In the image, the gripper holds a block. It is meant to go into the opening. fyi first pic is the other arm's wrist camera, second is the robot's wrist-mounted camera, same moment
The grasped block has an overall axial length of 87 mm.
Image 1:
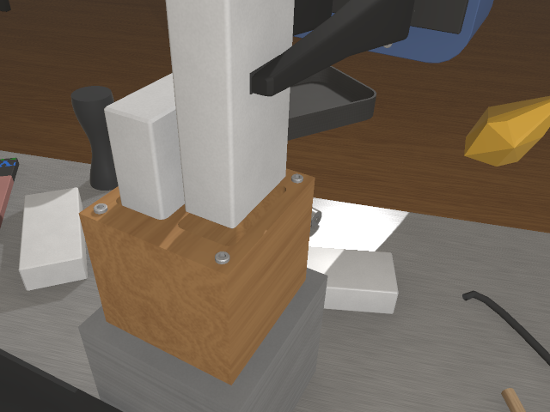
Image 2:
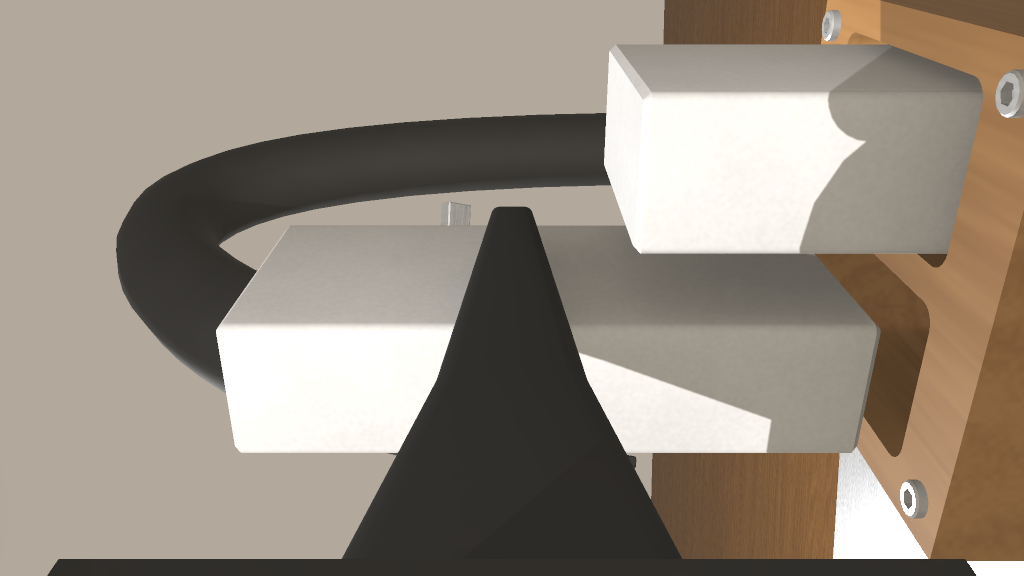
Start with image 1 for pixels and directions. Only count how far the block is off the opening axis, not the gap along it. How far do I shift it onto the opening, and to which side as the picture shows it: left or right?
1.3 mm to the left
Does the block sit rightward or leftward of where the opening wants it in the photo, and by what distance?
Rightward, 1.3 mm
